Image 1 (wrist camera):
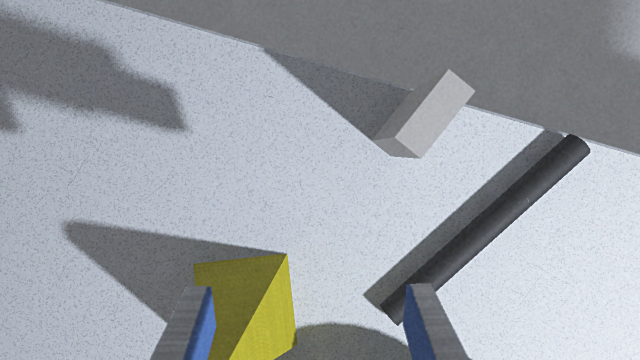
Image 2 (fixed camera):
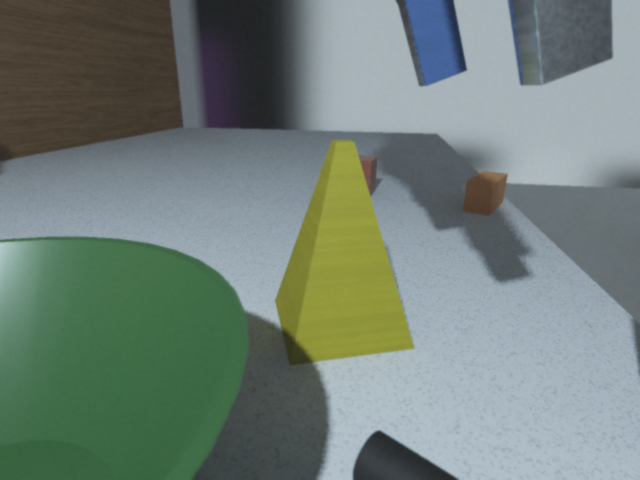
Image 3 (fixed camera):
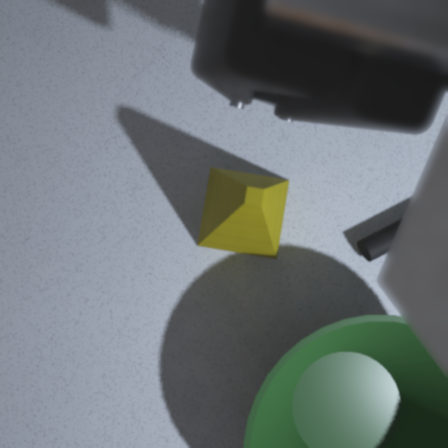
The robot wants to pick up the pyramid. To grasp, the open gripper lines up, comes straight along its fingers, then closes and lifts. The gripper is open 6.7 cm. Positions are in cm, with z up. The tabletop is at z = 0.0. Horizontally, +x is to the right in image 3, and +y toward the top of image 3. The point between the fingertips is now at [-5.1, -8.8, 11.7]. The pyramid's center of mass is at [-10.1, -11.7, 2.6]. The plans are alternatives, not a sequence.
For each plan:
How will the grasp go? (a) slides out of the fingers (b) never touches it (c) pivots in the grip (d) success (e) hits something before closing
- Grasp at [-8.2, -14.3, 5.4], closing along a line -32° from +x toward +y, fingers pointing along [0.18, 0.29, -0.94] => e
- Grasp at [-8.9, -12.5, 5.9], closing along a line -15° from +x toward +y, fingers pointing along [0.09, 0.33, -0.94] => d
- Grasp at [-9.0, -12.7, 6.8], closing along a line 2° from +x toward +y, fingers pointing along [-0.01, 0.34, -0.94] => d
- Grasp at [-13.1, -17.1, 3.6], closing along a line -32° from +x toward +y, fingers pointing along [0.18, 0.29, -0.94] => b
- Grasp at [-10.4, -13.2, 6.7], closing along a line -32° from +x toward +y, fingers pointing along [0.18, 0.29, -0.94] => a
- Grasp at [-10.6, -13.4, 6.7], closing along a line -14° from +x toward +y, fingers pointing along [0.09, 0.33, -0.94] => a
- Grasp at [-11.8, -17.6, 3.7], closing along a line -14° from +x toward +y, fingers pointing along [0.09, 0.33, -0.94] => e
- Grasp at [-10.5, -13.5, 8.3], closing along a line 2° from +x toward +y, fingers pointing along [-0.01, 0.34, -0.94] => b
